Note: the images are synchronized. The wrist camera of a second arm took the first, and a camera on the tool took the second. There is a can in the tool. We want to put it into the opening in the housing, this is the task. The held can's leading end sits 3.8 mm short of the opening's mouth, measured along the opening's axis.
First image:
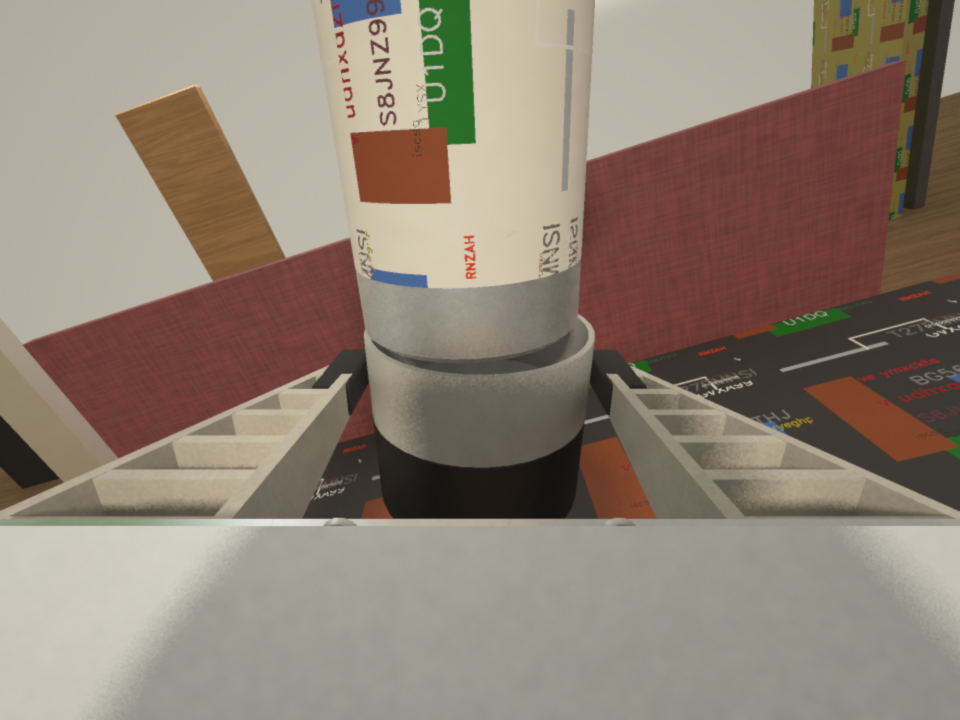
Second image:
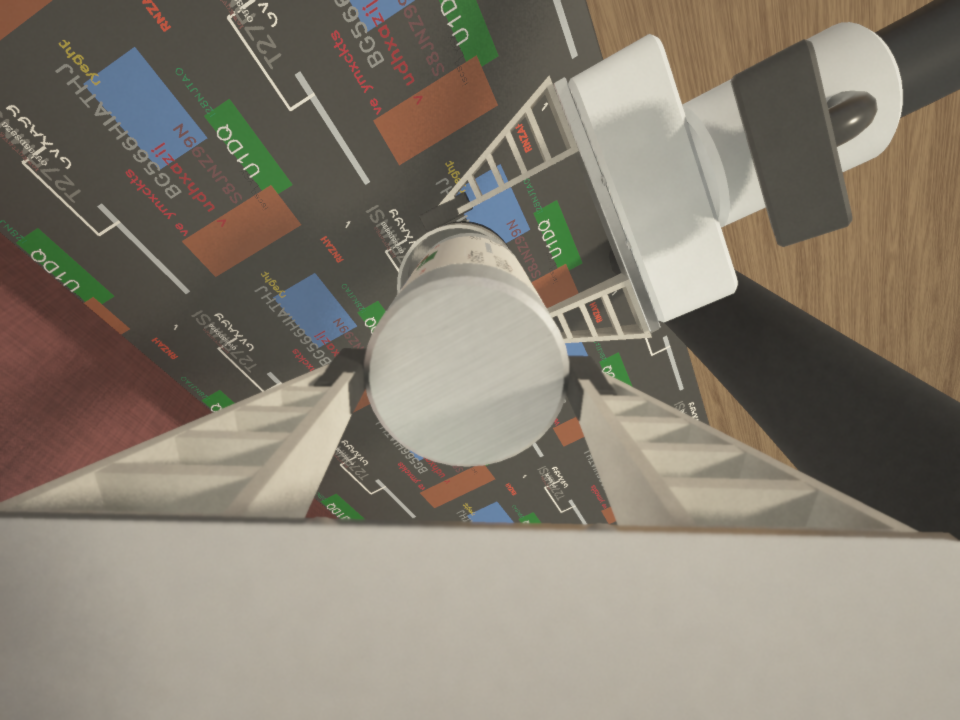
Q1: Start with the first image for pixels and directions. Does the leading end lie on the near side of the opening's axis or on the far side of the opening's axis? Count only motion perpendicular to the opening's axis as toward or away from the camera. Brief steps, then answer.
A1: Leading end at (471, 320), opening at (479, 326)
Gap along the axis ≈ 3.8 mm
Pushed straight in, it lands at (471, 333)
Its miss has a component of 6.7 px to the near side
Scale that way ≈ 1.24 px/mm
Offset = 6.7 / 1.24 = 5.4 mm
So: Near side
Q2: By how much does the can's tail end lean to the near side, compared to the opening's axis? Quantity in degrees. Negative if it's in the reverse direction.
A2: 1
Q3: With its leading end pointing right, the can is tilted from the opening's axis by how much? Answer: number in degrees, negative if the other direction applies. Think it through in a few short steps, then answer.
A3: Leading end at (471, 320)
50 mm back along its center line: (461, 123)
If it were straight, that would be at (471, 123)
The difference has a component of 9.9 px left
At about 4.2 px/mm, that's 9.9 / 4.2 = 2.4 mm
Its tail end leans asin(2.4 / 50) = 3° that way, so its leading end points right
So: 3
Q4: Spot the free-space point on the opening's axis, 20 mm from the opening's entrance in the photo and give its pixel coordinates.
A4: (479, 259)
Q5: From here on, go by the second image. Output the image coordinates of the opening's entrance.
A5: (459, 289)
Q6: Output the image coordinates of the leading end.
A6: (469, 290)
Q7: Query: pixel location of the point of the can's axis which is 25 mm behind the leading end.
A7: (469, 300)
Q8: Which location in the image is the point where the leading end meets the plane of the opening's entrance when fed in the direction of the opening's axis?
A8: (470, 288)
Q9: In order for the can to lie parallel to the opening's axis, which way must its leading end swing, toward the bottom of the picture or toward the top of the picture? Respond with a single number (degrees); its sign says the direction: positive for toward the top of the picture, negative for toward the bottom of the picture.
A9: -2
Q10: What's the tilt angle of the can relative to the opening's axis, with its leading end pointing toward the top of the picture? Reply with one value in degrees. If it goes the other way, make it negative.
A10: 2
